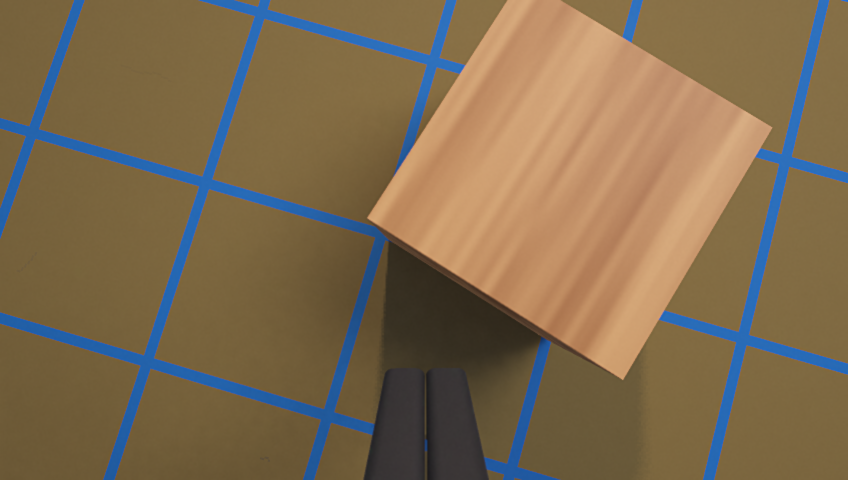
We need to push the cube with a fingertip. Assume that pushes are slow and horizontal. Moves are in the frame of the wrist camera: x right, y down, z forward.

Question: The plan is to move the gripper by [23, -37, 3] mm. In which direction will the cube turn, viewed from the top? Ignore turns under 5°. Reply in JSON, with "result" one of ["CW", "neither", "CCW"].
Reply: {"result": "neither"}
